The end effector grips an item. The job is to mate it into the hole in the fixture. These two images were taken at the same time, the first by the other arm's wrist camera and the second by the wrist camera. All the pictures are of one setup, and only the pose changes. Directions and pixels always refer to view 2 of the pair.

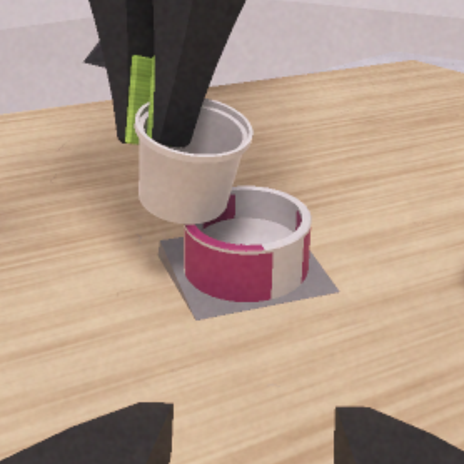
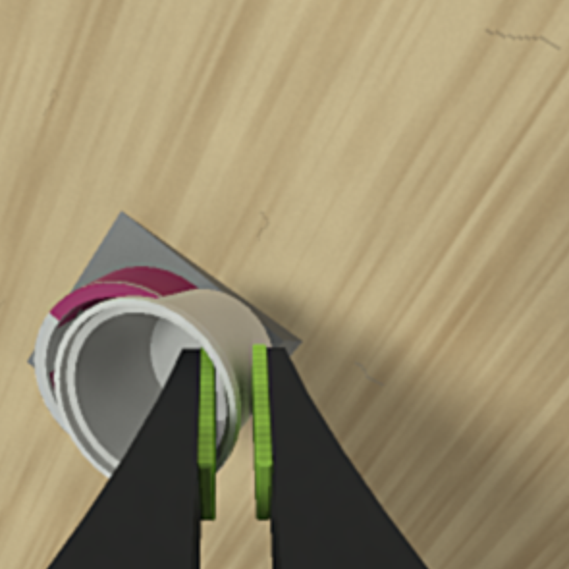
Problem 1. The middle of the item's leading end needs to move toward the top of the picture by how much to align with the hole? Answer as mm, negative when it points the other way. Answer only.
-6
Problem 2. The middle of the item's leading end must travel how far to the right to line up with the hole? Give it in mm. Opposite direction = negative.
-19

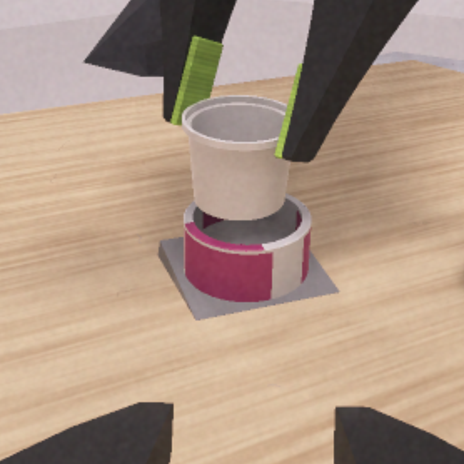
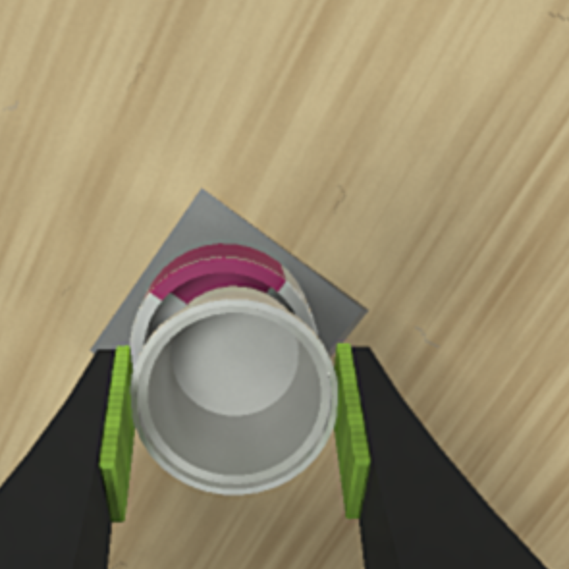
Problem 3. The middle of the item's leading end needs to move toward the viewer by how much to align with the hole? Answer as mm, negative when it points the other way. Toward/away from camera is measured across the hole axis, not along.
-2
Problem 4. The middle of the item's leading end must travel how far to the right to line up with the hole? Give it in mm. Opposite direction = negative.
-2

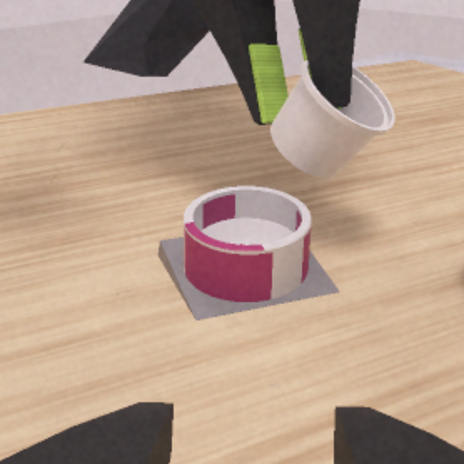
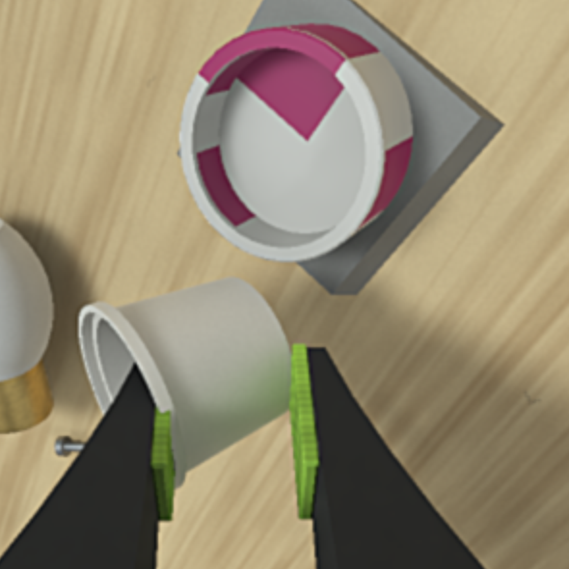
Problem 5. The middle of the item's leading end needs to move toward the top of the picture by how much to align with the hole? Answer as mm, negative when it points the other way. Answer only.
31
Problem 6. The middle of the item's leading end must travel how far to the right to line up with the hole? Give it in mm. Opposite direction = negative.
-1
